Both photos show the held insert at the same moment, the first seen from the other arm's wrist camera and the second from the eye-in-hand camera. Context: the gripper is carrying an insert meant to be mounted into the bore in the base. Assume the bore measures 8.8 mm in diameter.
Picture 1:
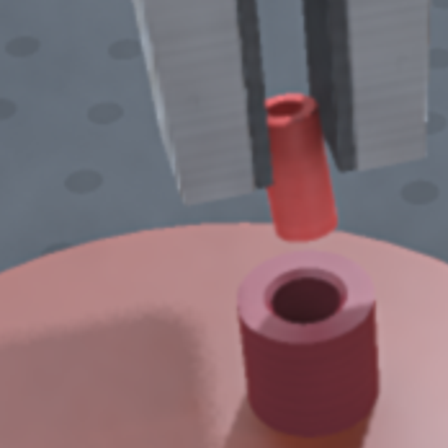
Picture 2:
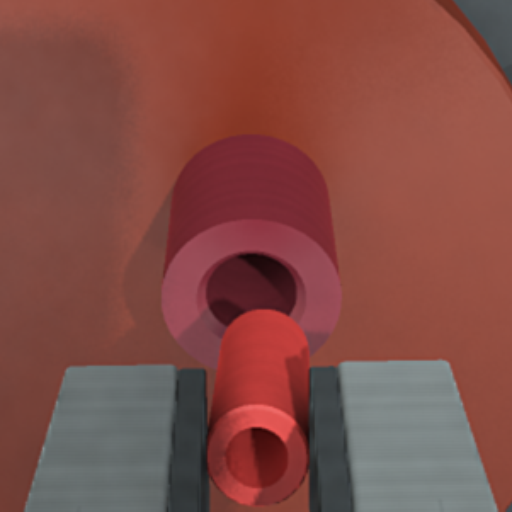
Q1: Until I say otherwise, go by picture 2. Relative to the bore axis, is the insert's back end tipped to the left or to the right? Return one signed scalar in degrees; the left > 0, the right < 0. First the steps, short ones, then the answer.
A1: Tip at (264, 352)
10 mm back along its center line: (260, 414)
If it were straight, that would be at (266, 438)
The difference has a component of 6.3 px to the left
At about 12.83 px/mm, that's 6.3 / 12.83 = 0.5 mm
Its back end leans asin(0.5 / 10) = 3° that way, so its tip points to the right
Answer: 3
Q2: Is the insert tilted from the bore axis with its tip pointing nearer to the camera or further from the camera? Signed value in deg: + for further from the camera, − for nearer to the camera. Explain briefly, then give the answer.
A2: If it were straight, the insert would be seen about 38° from end-on
It's seen about 26° from end-on
Its back end leans 38 - 26 = 12° nearer to the camera, so its tip points further from the camera
Answer: 12
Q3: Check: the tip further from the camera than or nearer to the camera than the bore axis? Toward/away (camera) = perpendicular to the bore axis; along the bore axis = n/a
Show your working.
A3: Picture 2: tip at (264, 352), bore at (251, 299)
Picture 1: tip at (306, 226), bore at (305, 295)
Let g be the gap along the axis, d the offset away from picture 2's camera, and s the offset to the right in picture 2
s ≈ 1.1 mm
In picture 2 it looks 4.3 mm out along the axis: 0.59 g + 0.81 d - 0.01 s = 4.3
In picture 1 it looks 8.3 mm out along the axis: 0.75 g - 0.65 d + 0.12 s = 8.3
Solving: g = 9.5 mm, d = -1.6 mm
Answer: Nearer
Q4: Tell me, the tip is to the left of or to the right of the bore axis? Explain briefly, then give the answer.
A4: Tip at (264, 352), bore at (251, 299)
Gap along the axis ≈ 9.6 mm
Pushed straight in, it lands at (262, 284)
Its miss has a component of 11.7 px to the right
Scale that way ≈ 10.58 px/mm
Offset = 11.7 / 10.58 = 1.1 mm
Answer: Right
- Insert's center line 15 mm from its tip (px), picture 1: (286, 115)
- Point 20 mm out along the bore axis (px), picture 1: (294, 168)
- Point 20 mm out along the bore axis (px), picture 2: (253, 459)
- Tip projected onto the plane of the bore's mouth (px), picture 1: (311, 285)
